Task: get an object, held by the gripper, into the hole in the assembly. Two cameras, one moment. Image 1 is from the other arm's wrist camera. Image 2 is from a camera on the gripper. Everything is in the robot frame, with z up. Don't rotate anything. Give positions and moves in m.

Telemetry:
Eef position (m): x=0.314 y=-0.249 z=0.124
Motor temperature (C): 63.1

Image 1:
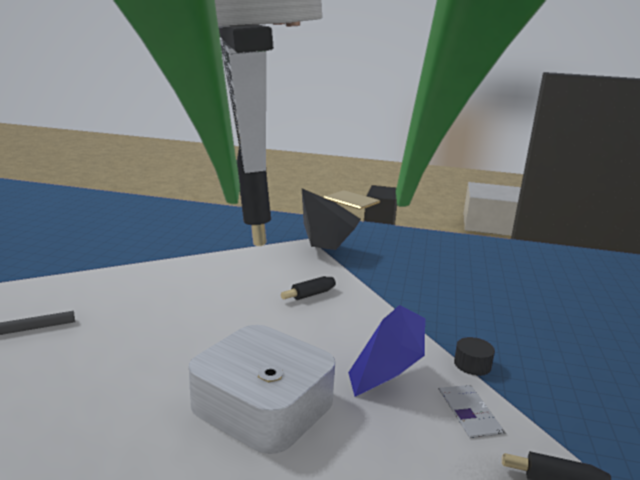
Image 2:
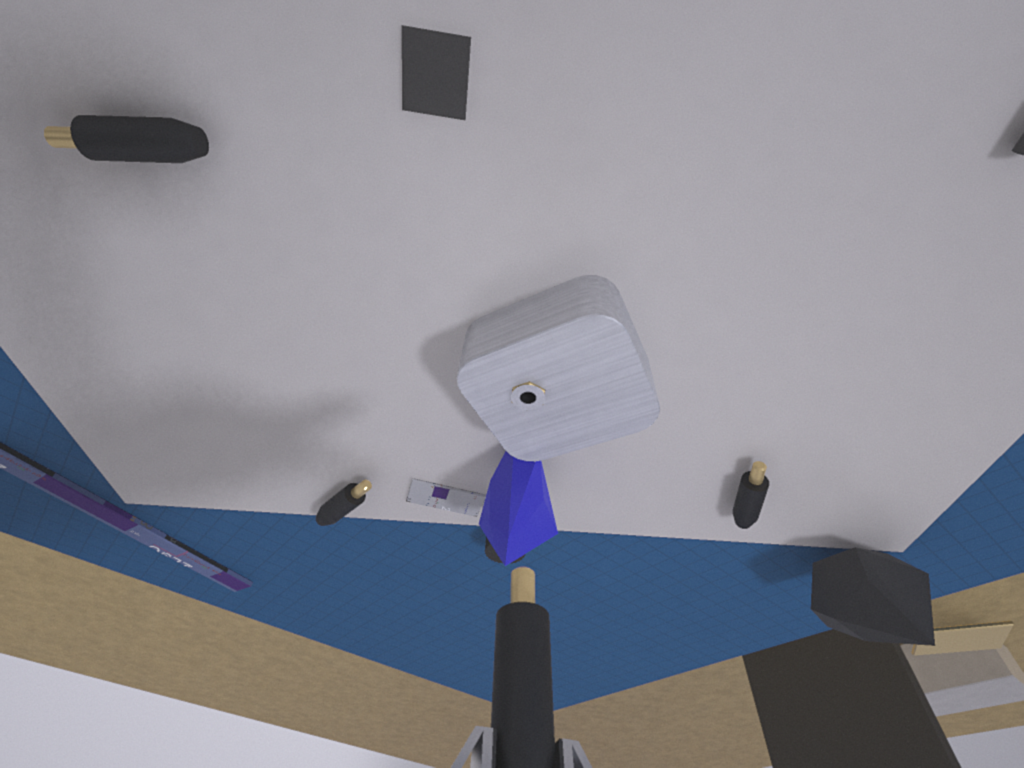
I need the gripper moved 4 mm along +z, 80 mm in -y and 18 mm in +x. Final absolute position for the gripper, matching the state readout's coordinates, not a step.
x=0.332 y=-0.329 z=0.128

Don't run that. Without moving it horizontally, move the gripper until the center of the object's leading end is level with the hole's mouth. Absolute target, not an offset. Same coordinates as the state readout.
x=0.314 y=-0.249 z=0.059
